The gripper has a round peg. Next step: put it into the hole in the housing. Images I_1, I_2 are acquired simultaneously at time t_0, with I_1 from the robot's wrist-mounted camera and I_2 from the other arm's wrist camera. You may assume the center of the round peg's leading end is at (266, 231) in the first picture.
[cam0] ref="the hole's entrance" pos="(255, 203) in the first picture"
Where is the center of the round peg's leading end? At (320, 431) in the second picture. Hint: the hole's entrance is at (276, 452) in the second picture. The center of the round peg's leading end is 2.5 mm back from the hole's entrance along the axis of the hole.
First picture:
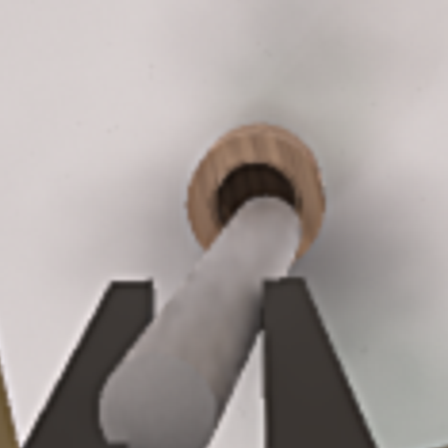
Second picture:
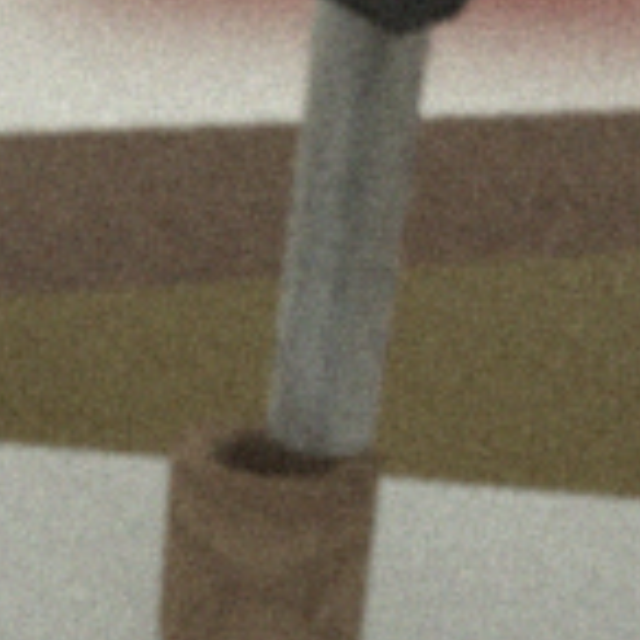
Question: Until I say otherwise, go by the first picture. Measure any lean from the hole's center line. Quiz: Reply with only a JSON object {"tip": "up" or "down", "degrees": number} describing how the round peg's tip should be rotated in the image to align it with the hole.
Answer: {"tip": "down", "degrees": 2}
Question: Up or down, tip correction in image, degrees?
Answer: Down 2°
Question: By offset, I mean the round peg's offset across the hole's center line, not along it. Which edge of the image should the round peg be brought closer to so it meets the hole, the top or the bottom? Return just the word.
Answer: top
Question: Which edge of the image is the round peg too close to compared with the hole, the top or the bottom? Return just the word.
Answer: bottom
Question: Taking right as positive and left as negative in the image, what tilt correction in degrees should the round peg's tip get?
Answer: -6°
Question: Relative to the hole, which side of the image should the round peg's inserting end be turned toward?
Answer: Left
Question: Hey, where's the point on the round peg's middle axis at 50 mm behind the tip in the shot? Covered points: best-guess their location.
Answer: (213, 320)
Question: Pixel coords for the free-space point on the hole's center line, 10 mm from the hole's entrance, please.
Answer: (253, 213)
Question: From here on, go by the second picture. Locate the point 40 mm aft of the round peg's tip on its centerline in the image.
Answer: (367, 60)
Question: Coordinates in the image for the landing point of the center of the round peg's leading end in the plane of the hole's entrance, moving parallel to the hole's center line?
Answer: (317, 453)
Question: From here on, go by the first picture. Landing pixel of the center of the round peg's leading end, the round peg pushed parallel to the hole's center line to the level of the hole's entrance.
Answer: (267, 228)
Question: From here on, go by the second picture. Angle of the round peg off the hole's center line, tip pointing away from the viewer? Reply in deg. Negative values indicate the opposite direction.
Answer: 6
